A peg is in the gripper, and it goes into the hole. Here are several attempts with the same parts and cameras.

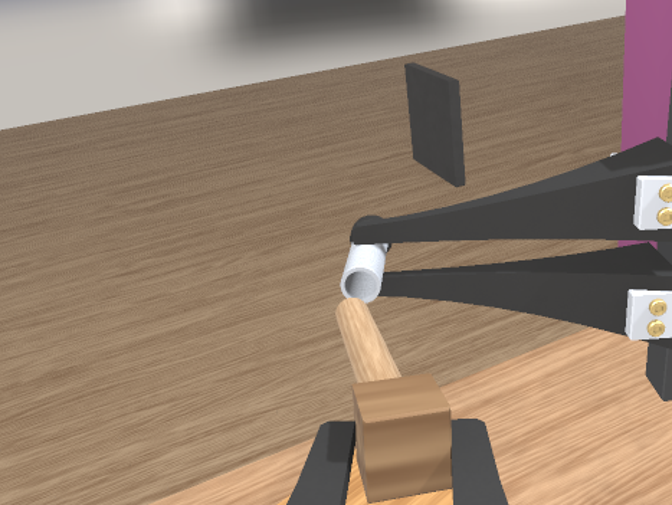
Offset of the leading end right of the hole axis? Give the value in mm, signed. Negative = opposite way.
-1
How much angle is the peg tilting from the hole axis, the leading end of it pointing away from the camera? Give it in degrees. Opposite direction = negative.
14
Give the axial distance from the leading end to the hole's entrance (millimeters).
13 mm

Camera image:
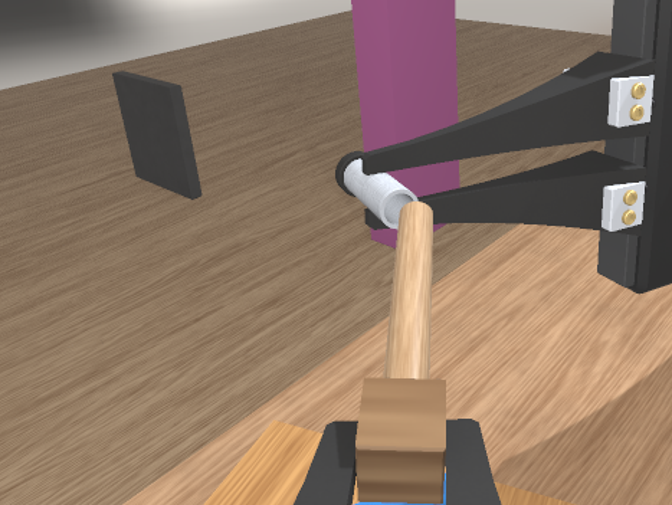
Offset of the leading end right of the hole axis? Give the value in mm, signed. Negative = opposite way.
0
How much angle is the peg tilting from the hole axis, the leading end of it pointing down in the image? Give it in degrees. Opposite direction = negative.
-13
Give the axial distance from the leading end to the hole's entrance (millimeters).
12 mm
